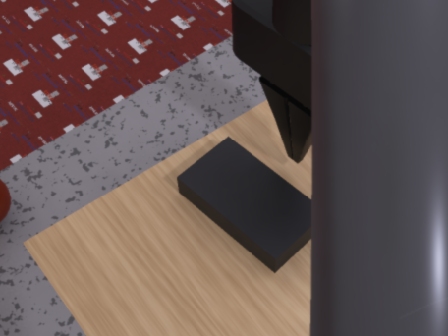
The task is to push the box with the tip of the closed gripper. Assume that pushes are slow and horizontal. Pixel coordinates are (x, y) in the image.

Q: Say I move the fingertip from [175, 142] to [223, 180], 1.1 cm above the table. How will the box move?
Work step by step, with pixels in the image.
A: In the image, it goes mostly right.
The center of mass is at [250, 201].
The push's line passes through the center of mass.
Pushing right, through the center of mass, slides it with almost no turn.
Answer: It slides along with almost no turn.
